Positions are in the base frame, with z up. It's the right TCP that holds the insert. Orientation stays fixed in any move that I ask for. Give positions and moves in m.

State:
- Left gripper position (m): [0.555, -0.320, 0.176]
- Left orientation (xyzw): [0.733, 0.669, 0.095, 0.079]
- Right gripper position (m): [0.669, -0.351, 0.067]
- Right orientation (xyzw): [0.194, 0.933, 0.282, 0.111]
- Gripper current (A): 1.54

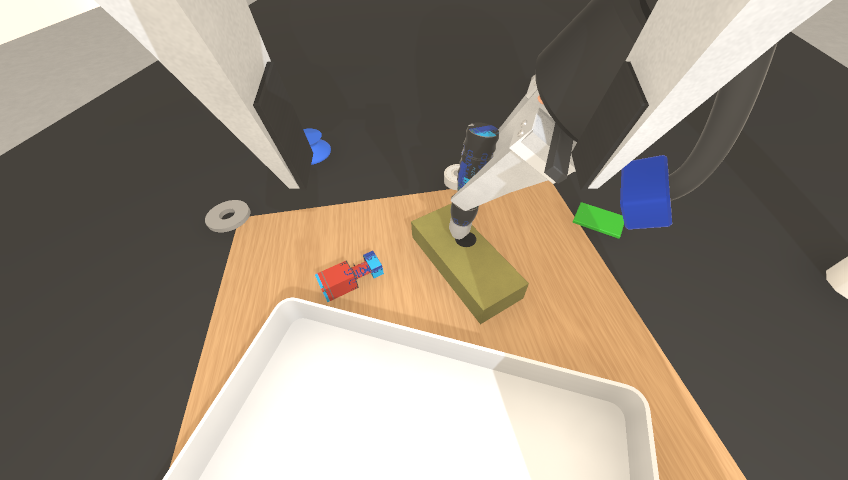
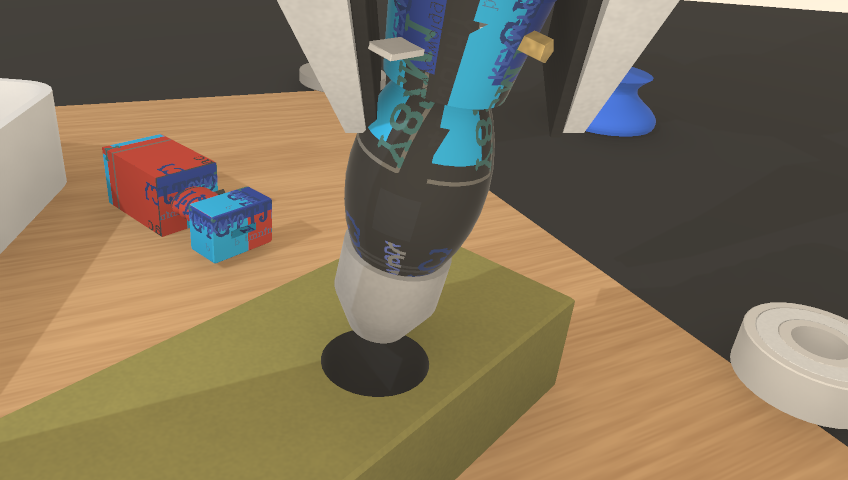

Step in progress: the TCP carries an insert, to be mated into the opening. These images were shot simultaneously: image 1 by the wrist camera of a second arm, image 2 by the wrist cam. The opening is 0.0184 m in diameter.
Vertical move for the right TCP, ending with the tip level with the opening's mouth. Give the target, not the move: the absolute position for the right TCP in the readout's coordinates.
[0.669, -0.351, 0.064]
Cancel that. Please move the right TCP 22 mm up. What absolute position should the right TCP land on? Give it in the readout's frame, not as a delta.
[0.669, -0.351, 0.089]
